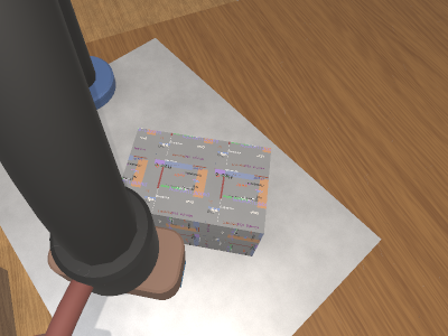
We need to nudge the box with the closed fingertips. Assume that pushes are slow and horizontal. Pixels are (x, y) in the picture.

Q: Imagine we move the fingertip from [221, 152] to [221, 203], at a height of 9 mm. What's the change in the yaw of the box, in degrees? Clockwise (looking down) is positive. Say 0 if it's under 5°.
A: 18

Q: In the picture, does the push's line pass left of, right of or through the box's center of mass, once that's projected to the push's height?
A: Right of it
